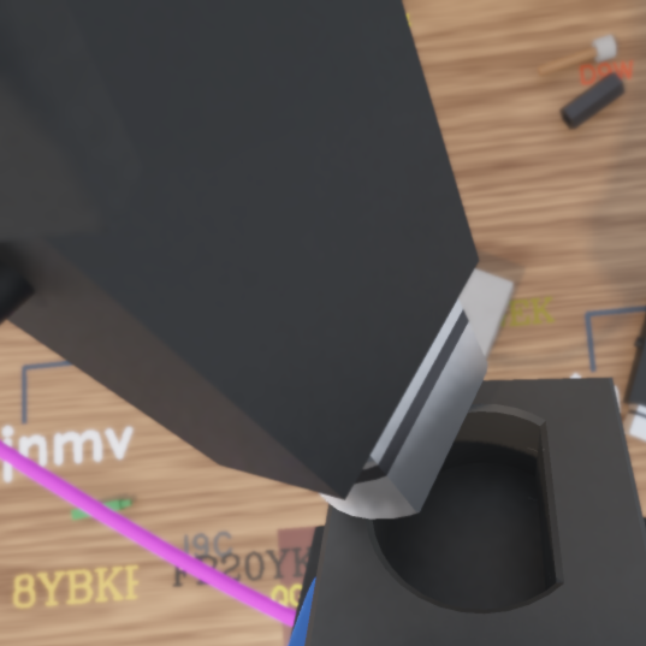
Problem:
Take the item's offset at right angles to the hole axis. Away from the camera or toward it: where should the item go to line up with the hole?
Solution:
Toward it
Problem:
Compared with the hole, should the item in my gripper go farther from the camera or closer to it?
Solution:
It should go closer to the camera.
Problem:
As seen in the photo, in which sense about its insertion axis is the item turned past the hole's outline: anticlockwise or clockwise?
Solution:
clockwise
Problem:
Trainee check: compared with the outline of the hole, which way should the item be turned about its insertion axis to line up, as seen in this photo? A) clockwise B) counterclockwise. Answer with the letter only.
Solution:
B
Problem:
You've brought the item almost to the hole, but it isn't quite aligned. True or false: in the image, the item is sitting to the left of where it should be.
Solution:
True
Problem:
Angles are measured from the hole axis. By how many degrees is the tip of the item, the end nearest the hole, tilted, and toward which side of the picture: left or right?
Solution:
17° to the right
